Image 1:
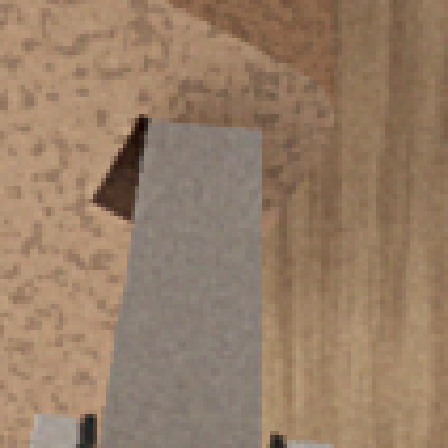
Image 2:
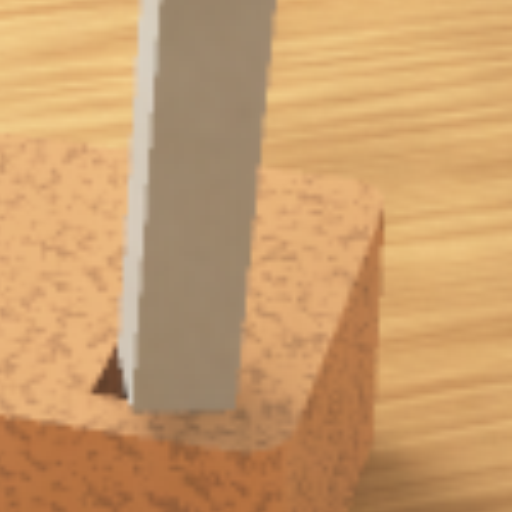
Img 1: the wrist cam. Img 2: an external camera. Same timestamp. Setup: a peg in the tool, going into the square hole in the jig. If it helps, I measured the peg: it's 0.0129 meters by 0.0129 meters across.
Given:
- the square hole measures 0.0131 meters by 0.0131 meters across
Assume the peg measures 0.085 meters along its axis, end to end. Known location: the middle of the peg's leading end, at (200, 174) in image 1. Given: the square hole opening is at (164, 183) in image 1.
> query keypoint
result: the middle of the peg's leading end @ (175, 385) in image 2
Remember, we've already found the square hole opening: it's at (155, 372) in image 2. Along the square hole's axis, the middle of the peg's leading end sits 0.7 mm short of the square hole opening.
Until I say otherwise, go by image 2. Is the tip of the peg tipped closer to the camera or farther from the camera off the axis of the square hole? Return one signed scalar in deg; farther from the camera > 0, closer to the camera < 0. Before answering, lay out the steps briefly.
If it were straight, the peg would be seen about 55° from end-on
It's seen about 55° from end-on
Its rear end leans 55 - 55 = 0°
Answer: 0

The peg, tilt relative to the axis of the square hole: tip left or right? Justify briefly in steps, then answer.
Tip at (175, 385)
30 mm back along its center line: (192, 175)
If it were straight, that would be at (173, 174)
The difference has a component of 19.2 px right
At about 8.54 px/mm, that's 19.2 / 8.54 = 2.2 mm
Its rear end leans asin(2.2 / 30) = 4° that way, so its tip points left
Answer: Left

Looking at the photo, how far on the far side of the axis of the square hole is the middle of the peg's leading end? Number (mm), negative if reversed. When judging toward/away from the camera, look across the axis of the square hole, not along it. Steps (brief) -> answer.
Image 2: tip at (175, 385), square hole at (155, 372)
Image 1: tip at (200, 174), square hole at (164, 183)
Let g be the gap along the axis, d the offset away from image 2's camera, and s the offset to the right in image 2
s ≈ 2.5 mm
In image 2 it looks -1.6 mm out along the axis: 0.82 g + 0.57 d = -1.6
In image 1 it looks 4.0 mm across the axis (right is positive): -1.0 d + 0.08 s = 4.0
Solving: g = 0.7 mm, d = -3.8 mm
Answer: -3.8

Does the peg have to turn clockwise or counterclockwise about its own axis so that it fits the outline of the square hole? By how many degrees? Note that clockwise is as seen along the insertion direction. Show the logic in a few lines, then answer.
Across its tip, its midline runs from (129, 386) to (220, 383)
Matched to the square hole, that would run from (131, 375) to (220, 394)
So it's rolled about 24° counterclockwise
Answer: Clockwise, 24 degrees

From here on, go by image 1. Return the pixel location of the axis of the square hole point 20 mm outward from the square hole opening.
(151, 270)

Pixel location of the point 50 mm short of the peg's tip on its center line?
(183, 391)

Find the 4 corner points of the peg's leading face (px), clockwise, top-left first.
(154, 123), (255, 132), (244, 224), (147, 215)

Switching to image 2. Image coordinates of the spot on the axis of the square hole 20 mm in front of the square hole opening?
(153, 236)

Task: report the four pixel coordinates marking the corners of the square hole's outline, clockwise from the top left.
(119, 337), (218, 351), (192, 409), (89, 393)

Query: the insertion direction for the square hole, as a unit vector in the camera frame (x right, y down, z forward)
[-0.01, 0.80, 0.60]

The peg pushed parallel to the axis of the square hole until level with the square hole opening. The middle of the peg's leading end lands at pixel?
(175, 389)

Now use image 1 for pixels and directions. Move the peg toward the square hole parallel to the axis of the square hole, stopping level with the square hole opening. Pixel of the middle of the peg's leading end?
(200, 172)

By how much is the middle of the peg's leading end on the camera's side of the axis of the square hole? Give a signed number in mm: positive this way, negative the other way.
2.1

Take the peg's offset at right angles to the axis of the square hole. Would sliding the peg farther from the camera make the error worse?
No
